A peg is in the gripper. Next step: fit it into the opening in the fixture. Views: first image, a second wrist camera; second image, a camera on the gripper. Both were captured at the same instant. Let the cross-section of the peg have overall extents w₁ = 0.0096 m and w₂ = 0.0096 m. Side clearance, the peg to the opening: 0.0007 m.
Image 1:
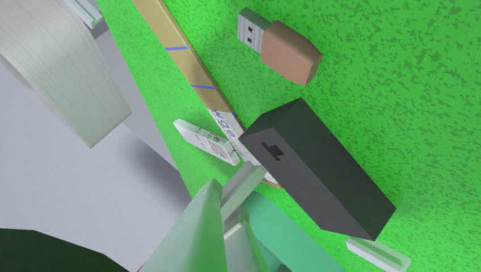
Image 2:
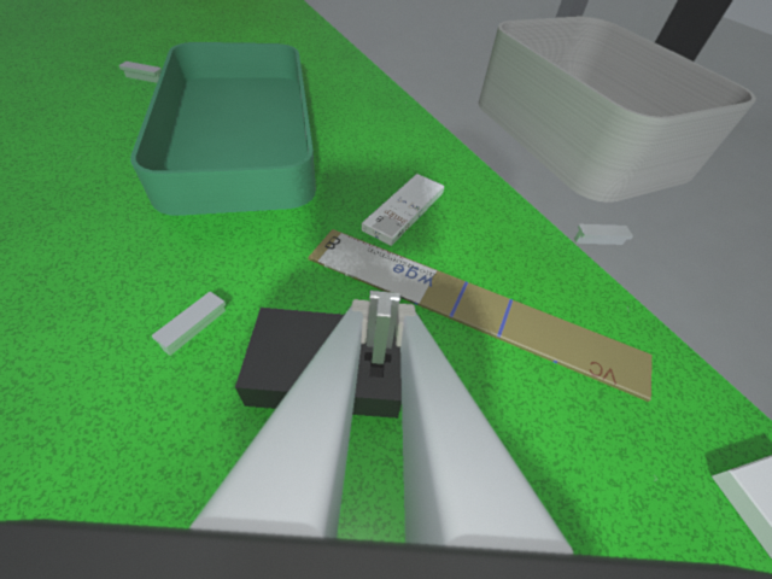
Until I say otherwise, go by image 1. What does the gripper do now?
It's lined up and straight, so slide it straight in.
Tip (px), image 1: (259, 168)
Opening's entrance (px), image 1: (274, 150)
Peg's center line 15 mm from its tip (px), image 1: (234, 195)
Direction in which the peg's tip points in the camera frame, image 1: [0.65, -0.68, 0.34]
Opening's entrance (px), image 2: (377, 364)
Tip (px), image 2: (378, 352)
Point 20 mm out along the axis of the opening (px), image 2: (380, 338)
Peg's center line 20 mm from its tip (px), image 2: (382, 322)
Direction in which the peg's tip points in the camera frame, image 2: [-0.08, 0.62, 0.78]
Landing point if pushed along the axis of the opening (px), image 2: (376, 365)
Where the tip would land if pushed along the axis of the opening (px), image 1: (274, 151)

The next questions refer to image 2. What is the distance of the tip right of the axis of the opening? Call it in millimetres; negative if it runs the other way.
-0.1

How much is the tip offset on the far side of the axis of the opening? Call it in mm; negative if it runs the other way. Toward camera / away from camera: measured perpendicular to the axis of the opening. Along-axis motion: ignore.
-0.3
